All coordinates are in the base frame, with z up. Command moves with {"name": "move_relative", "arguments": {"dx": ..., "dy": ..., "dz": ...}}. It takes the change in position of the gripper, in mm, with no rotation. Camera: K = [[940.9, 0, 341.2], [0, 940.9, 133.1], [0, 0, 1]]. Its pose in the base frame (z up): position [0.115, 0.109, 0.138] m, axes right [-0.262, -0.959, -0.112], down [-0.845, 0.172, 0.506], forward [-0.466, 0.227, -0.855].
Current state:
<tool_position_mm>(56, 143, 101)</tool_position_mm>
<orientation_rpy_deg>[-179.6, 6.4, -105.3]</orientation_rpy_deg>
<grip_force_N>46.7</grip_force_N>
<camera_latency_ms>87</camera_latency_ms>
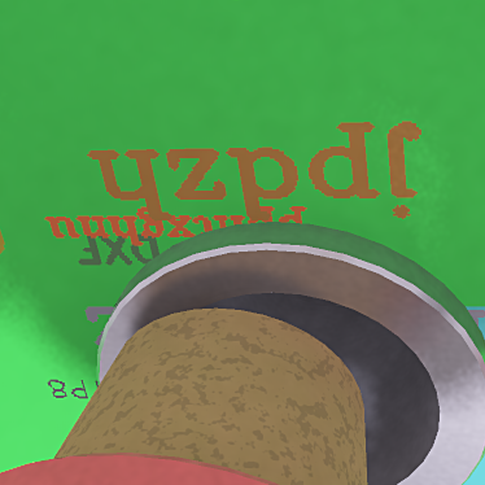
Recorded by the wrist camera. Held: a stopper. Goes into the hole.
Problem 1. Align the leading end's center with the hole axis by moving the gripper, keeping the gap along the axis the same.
{"name": "move_relative", "arguments": {"dx": -4, "dy": -4, "dz": 0}}
